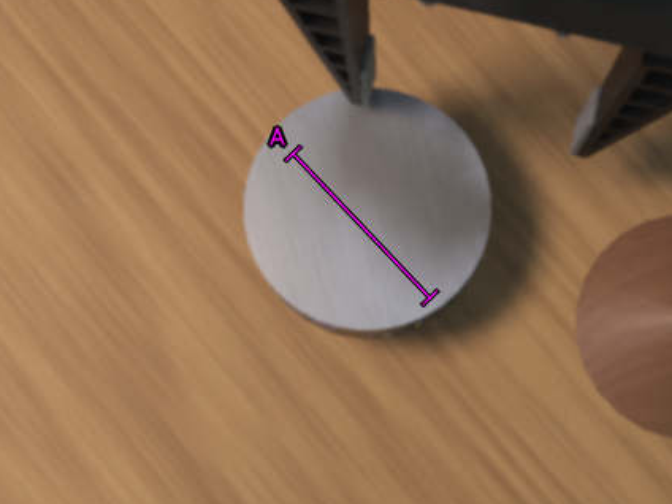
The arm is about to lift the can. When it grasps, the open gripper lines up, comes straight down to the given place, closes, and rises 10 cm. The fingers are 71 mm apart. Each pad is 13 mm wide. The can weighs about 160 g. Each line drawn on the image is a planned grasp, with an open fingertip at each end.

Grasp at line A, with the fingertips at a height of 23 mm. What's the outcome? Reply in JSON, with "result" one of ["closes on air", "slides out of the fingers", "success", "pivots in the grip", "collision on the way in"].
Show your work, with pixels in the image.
Open fingertips: [293, 153] and [429, 297]
Way in: a finger hits the can at [276, 155].
Answer: {"result": "collision on the way in"}
